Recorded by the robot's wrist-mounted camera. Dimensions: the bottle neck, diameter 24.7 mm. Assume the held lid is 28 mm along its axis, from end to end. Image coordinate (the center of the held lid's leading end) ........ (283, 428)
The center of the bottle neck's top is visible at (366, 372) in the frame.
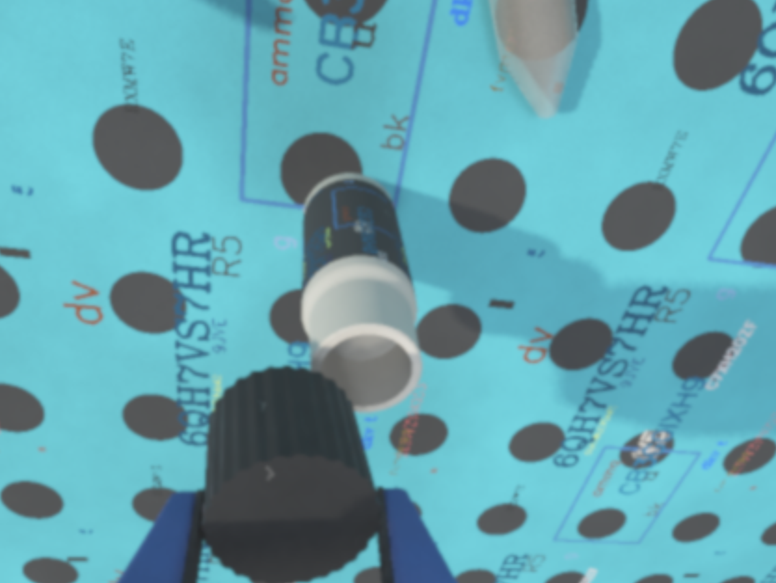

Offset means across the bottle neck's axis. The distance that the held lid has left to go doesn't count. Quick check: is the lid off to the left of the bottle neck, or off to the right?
It's off to the left.
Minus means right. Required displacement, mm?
-18.0 mm
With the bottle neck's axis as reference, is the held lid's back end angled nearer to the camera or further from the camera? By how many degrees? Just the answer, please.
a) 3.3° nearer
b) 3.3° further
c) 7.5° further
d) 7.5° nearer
d
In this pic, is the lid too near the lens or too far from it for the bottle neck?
Too far
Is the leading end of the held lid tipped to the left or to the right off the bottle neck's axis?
Left
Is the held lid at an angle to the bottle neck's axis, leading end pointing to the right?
No
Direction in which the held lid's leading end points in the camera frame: [-0.19, -0.54, 0.82]
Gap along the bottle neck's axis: 11.2 mm
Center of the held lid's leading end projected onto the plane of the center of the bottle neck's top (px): (284, 393)
